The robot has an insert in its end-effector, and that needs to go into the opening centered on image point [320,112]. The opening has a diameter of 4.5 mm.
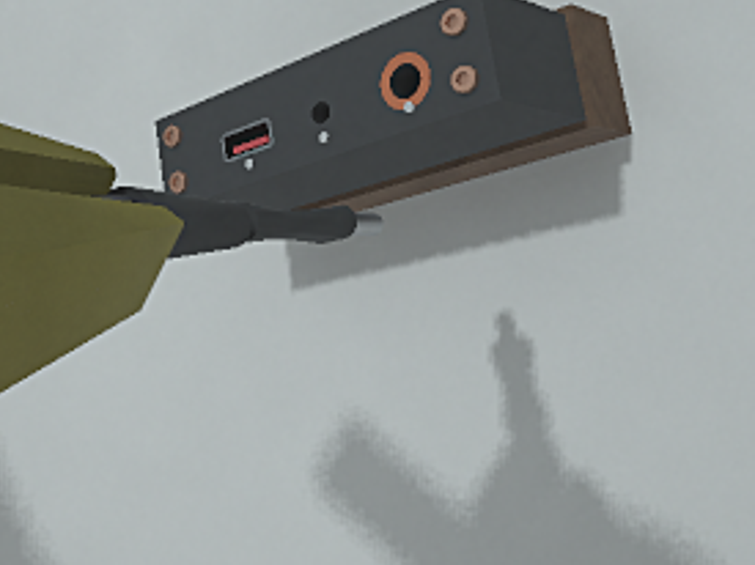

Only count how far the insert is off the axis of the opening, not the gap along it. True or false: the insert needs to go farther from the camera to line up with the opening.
True

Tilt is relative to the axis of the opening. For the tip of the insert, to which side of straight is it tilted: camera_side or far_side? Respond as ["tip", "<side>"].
["tip", "far_side"]

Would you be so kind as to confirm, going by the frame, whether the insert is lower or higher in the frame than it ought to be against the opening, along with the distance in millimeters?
Lower, 19.7 mm

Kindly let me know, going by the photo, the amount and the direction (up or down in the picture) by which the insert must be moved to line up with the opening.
Up, 19.7 mm

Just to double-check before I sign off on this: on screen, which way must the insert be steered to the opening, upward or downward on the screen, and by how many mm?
Upward, 19.7 mm

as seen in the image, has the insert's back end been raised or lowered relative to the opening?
it's been lowered.

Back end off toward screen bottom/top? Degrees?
Toward screen bottom, 2°

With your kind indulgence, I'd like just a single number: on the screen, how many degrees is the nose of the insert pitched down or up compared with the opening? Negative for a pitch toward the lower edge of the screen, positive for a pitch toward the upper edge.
+2°
